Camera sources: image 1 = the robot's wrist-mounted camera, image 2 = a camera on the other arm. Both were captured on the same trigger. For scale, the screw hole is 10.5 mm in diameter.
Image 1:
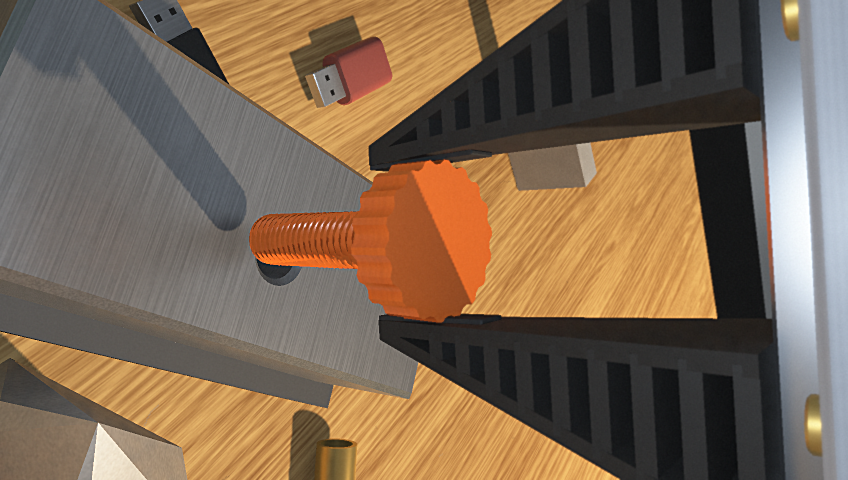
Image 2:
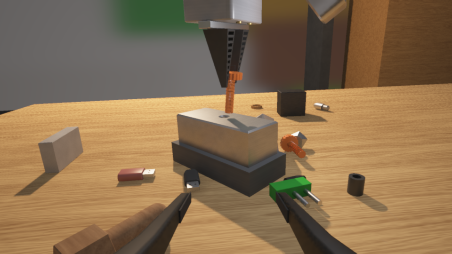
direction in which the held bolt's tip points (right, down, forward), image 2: [-0.06, 0.95, 0.31]
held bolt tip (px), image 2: (228,112)

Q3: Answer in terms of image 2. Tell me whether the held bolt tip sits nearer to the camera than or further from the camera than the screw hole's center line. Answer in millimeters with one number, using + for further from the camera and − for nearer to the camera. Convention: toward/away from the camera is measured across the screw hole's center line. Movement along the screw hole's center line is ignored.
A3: -6.0
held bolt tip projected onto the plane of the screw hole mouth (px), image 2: (229,117)
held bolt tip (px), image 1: (269,239)
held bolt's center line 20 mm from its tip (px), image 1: (335,239)
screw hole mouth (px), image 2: (224,116)
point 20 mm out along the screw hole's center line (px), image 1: (349,255)

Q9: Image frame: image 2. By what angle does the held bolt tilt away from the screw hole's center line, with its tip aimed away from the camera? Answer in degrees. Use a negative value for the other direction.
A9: 2

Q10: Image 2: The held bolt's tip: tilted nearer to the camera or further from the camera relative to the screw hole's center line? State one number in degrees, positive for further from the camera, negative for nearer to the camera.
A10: 2
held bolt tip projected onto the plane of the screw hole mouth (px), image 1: (251,239)
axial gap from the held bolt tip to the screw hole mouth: 5.8 mm
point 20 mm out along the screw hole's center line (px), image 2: (223,99)
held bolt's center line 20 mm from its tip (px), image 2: (229,95)

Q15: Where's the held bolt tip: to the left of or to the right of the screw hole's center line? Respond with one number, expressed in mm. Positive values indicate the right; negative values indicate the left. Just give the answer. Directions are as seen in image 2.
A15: 5.6

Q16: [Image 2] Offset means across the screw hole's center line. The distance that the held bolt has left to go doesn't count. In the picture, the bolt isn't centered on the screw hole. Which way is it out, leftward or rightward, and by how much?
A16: Rightward, 5.6 mm
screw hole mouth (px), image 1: (280,254)

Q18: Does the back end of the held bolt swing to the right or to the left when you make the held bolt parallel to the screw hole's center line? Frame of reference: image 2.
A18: left

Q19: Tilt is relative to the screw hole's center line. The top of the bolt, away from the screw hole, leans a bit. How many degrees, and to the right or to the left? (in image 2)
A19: 5° to the right

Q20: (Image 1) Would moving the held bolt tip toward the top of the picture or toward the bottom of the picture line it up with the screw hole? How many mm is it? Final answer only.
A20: down, 3.0 mm

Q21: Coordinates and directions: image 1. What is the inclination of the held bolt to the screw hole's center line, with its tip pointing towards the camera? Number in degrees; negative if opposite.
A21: -5
